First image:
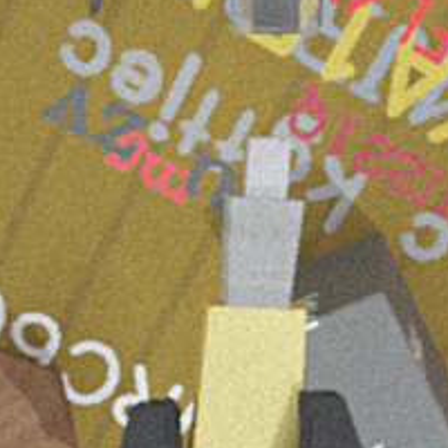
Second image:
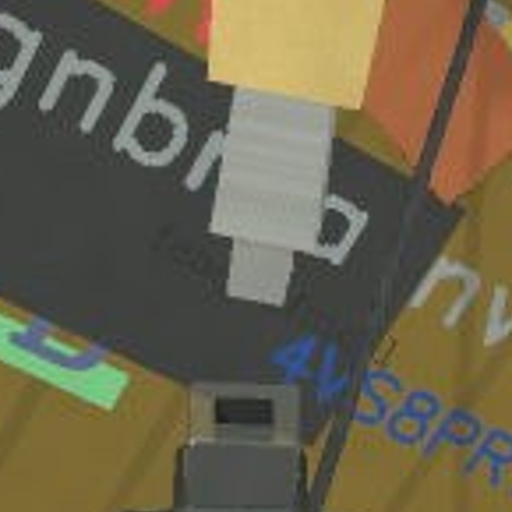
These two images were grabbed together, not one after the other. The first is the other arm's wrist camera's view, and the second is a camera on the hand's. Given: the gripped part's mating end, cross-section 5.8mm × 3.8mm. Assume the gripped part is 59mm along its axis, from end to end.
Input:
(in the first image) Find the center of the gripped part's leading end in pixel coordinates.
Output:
(268, 138)
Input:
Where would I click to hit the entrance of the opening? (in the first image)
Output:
(275, 32)
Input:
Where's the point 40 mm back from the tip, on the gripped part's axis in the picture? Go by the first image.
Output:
(245, 410)
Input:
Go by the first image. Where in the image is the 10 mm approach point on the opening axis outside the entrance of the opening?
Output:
(275, 107)
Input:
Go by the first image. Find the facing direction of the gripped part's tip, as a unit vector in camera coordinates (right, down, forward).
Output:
[0.08, -0.98, -0.20]
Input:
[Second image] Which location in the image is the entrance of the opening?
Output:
(244, 411)
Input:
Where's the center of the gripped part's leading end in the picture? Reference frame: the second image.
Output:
(257, 290)
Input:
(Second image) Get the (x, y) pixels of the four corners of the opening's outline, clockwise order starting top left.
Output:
(214, 396), (273, 398), (273, 425), (213, 423)
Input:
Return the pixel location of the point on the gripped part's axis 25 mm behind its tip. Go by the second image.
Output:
(290, 67)
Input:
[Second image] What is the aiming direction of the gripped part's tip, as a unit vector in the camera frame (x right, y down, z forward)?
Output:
[-0.13, 0.67, 0.73]
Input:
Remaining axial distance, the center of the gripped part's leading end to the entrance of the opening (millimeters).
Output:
14.3 mm
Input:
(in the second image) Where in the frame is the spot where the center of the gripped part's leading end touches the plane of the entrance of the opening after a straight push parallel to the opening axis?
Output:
(252, 398)
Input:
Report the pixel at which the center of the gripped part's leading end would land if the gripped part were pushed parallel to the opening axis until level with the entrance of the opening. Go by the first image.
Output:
(268, 33)
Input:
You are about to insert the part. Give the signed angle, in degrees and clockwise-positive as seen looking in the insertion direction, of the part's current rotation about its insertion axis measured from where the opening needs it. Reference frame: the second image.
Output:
+9°
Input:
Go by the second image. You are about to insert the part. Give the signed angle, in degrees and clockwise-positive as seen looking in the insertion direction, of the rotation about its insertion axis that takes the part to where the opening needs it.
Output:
-9°
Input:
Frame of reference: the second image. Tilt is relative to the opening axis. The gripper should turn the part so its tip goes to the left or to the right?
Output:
So the tip goes to the right.
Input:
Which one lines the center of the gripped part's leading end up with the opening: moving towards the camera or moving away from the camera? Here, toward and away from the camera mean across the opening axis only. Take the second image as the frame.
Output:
Towards
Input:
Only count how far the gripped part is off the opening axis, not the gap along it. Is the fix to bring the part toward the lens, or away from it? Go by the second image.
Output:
Toward the lens, 2.2 mm.
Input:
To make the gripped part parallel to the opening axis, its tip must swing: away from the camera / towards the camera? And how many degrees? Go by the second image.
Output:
0°
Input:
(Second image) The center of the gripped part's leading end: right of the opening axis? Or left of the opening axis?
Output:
Right
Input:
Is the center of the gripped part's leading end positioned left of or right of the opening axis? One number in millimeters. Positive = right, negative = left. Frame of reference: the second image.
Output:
0.8
